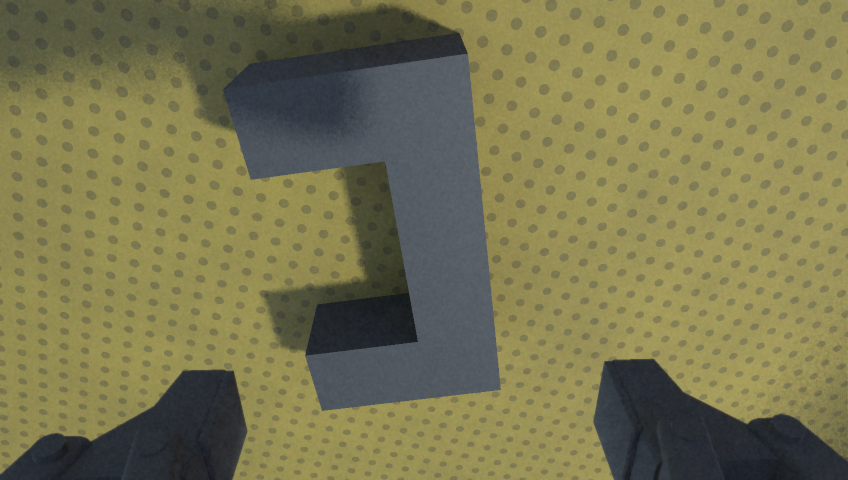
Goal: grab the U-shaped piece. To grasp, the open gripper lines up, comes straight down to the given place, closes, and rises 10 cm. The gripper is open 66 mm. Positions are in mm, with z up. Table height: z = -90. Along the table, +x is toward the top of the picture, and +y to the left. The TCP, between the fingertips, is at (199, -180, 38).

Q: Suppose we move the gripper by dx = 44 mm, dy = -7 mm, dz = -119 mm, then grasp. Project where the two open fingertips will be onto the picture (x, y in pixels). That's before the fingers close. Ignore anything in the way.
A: (334, 34) and (537, 30)

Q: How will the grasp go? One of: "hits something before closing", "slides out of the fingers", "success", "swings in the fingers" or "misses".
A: hits something before closing
